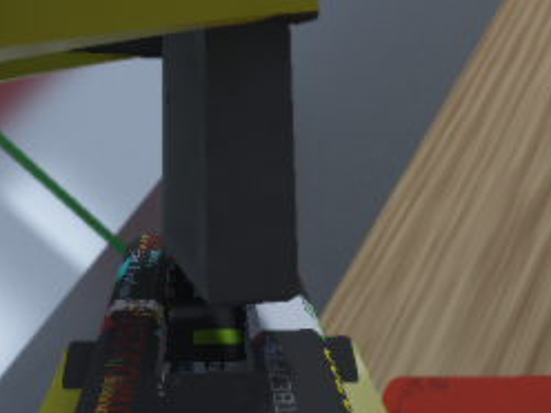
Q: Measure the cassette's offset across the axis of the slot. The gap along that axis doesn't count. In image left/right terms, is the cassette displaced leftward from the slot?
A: No
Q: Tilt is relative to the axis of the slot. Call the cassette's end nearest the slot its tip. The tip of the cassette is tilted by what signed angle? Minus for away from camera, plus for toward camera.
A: +11°
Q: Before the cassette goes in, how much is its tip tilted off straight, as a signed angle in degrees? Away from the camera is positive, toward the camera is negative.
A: -11°
